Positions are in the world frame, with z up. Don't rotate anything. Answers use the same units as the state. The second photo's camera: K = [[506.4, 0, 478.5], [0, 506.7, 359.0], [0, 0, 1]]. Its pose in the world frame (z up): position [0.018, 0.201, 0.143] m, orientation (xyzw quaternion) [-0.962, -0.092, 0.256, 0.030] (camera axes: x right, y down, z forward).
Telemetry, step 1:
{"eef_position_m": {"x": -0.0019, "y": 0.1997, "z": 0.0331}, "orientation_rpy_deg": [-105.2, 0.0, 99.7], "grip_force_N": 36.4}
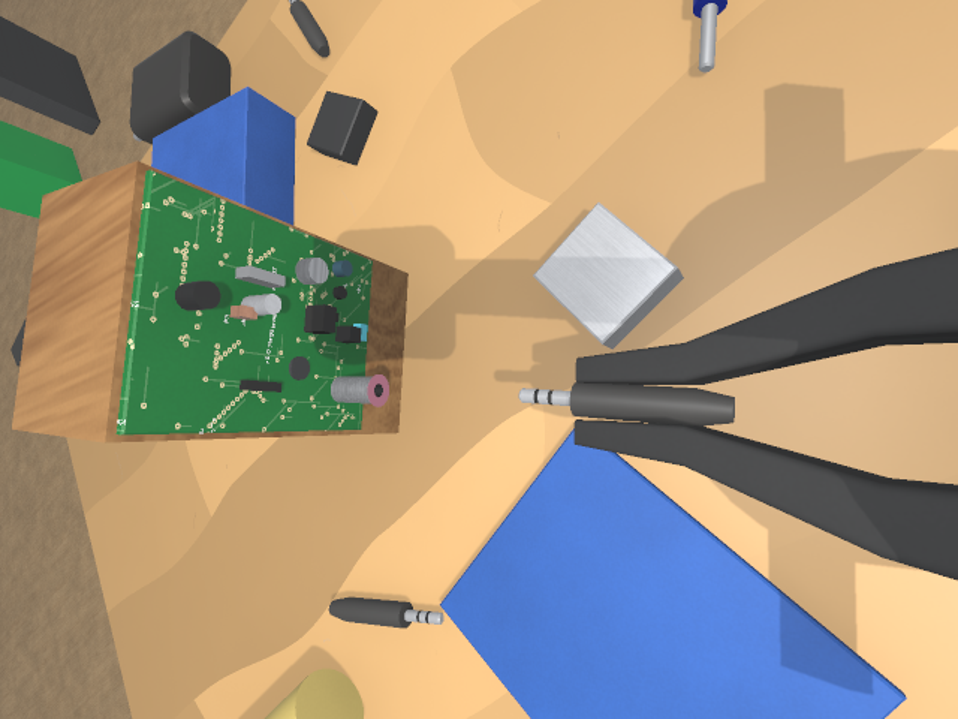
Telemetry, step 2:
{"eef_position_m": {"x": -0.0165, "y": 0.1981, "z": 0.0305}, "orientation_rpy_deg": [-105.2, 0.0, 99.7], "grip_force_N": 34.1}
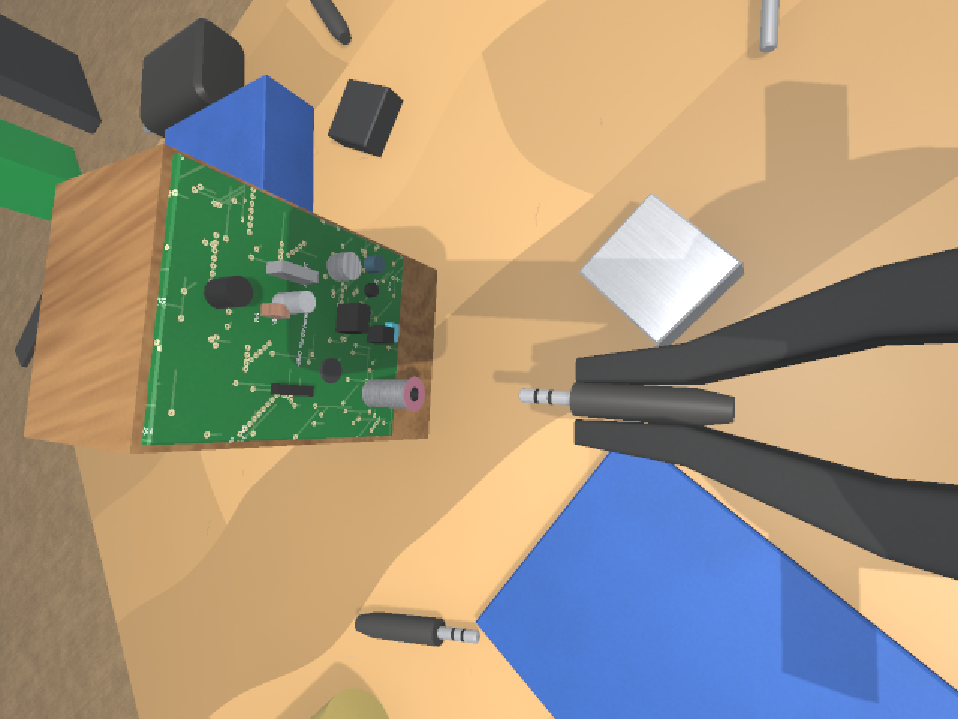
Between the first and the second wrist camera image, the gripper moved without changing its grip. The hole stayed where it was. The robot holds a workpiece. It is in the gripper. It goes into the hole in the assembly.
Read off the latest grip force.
34.1 N
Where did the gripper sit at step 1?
{"x": -0.0019, "y": 0.1997, "z": 0.0331}
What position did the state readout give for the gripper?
{"x": -0.0165, "y": 0.1981, "z": 0.0305}
